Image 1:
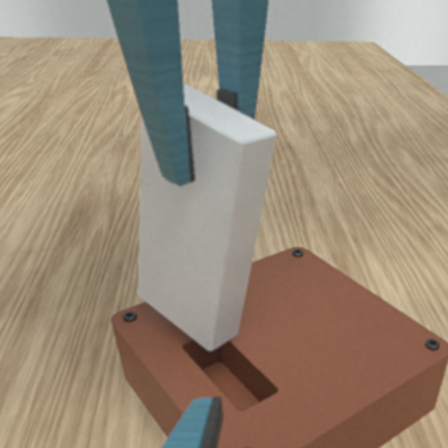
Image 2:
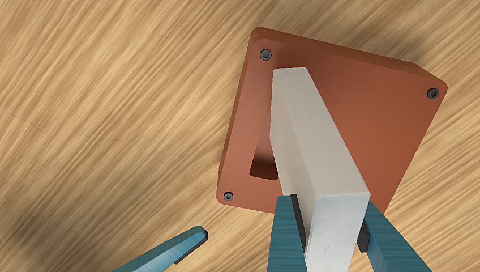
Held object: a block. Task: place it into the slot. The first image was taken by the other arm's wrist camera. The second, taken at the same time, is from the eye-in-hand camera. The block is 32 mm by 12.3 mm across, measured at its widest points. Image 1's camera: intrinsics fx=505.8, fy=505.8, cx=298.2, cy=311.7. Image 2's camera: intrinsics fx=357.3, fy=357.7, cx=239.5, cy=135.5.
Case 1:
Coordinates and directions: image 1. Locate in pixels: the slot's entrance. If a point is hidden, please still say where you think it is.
[227, 367]
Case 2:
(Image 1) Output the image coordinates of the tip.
[187, 314]
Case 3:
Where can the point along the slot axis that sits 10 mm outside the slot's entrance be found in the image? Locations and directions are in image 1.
[226, 340]
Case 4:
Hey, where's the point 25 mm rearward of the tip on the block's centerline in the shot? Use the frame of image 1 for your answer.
[194, 245]
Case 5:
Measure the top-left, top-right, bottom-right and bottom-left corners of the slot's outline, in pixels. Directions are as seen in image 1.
[179, 345], [217, 329], [280, 391], [240, 413]
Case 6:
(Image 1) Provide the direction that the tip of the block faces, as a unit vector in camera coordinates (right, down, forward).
[-0.22, 0.75, 0.63]
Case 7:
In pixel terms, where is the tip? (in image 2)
[287, 105]
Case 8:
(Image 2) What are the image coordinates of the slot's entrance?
[272, 146]
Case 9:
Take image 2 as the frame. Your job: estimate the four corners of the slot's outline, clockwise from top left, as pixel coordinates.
[267, 108], [298, 115], [276, 181], [248, 175]
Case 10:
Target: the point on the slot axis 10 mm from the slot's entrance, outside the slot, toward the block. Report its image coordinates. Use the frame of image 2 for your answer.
[274, 158]
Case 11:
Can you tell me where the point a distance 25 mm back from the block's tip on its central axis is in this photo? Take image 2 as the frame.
[301, 146]
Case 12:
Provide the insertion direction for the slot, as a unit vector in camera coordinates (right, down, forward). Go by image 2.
[0.00, -0.45, 0.89]
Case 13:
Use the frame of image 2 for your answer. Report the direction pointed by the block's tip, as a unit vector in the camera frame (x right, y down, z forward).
[-0.08, -0.60, 0.80]
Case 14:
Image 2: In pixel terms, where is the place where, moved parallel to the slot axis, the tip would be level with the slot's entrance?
[285, 100]
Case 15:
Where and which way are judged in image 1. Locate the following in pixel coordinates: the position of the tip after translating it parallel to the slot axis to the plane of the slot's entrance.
[189, 329]
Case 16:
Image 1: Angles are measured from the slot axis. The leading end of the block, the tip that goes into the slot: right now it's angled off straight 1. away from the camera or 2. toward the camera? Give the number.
1
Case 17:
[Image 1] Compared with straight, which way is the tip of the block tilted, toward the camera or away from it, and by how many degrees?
Away from the camera, 5°
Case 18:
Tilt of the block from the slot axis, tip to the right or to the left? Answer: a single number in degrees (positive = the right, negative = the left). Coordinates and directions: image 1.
-10
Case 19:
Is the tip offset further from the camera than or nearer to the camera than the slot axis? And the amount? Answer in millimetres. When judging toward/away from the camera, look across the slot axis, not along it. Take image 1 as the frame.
further, 19 mm
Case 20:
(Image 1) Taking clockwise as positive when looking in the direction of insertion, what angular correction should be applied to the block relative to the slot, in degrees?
14°
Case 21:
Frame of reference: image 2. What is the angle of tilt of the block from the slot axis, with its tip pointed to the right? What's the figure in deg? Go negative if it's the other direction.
-2
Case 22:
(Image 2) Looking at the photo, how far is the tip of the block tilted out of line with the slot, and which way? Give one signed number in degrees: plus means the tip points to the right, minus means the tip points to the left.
-2°
